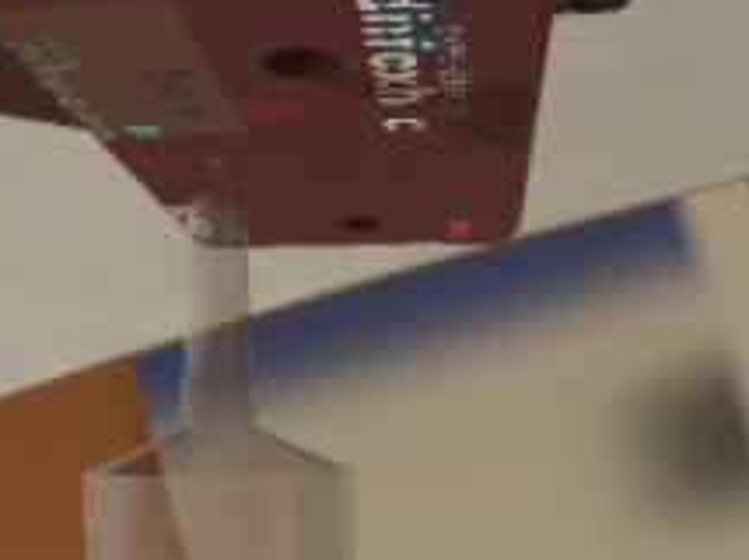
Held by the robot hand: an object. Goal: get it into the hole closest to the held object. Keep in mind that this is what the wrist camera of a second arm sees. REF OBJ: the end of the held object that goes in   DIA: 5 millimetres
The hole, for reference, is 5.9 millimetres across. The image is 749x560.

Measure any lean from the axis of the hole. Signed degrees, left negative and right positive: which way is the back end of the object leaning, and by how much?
+2°
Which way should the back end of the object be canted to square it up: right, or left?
It should be canted left.
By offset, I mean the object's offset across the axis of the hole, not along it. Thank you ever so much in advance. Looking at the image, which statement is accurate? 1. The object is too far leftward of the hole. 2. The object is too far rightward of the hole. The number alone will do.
1
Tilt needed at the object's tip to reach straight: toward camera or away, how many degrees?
Away, 4°
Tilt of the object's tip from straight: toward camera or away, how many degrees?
Toward, 4°
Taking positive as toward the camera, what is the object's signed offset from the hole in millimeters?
-1.7 mm
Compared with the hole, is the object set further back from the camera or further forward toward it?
Further back
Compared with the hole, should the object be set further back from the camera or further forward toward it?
Further forward
